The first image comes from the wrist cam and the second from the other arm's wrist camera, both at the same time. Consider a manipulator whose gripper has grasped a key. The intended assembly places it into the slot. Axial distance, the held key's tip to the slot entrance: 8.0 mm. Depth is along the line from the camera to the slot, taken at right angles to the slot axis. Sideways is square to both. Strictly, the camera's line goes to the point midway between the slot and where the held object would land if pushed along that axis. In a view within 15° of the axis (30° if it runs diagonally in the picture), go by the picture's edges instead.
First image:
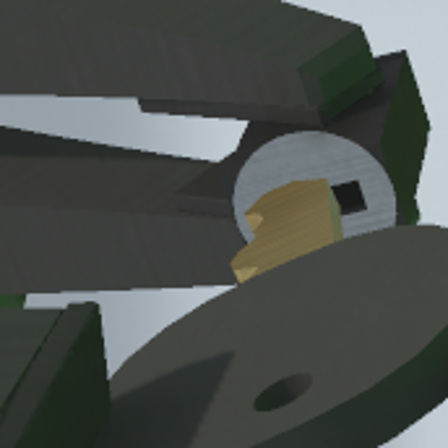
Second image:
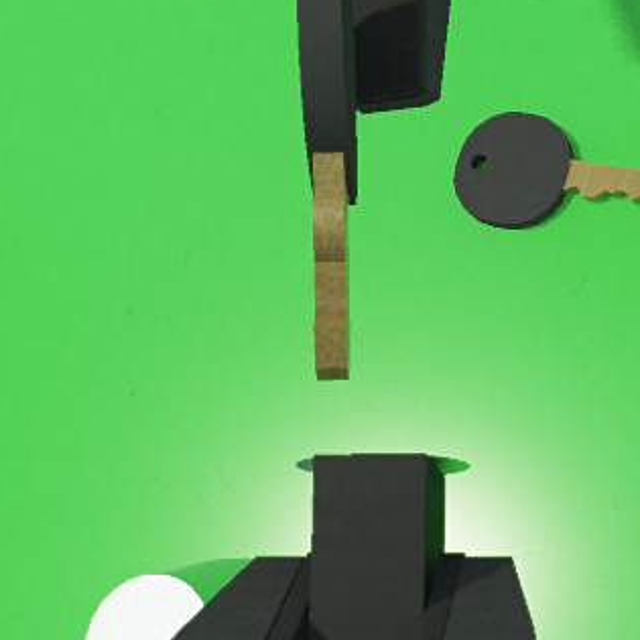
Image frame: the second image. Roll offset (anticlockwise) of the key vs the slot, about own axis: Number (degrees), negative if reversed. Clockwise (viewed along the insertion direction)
7
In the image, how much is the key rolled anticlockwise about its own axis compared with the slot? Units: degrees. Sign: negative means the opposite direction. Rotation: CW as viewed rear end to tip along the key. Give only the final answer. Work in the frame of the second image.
7
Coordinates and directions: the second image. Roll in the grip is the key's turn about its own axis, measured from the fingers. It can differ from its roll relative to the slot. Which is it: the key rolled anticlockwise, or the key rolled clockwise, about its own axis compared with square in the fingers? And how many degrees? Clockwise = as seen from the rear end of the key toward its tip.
Anticlockwise, 22°
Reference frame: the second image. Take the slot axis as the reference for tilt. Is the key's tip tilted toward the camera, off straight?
Yes.
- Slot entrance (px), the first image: (315, 205)
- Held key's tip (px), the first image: (284, 201)
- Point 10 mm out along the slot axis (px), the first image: (297, 258)
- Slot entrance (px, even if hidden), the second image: (383, 466)
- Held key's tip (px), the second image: (332, 374)
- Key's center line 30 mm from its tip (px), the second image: (329, 80)
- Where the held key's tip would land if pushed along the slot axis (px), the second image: (330, 467)
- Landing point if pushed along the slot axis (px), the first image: (299, 161)
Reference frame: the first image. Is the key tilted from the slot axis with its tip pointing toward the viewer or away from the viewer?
Away
